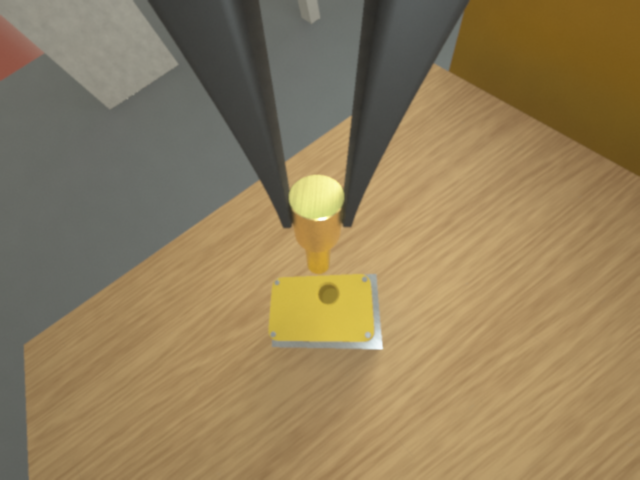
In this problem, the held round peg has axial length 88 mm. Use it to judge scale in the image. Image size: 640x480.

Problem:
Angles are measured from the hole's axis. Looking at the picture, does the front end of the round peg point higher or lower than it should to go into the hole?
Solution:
lower
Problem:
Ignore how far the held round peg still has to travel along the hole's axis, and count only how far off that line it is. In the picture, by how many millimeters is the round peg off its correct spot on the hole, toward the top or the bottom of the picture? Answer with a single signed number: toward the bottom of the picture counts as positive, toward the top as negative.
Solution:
-16 mm
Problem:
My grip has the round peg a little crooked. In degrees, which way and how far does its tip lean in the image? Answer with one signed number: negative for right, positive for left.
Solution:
12°
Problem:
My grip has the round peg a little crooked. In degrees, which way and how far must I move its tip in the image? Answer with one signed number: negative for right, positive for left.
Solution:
-12°
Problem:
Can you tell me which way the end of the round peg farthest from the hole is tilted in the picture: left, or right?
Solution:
Right
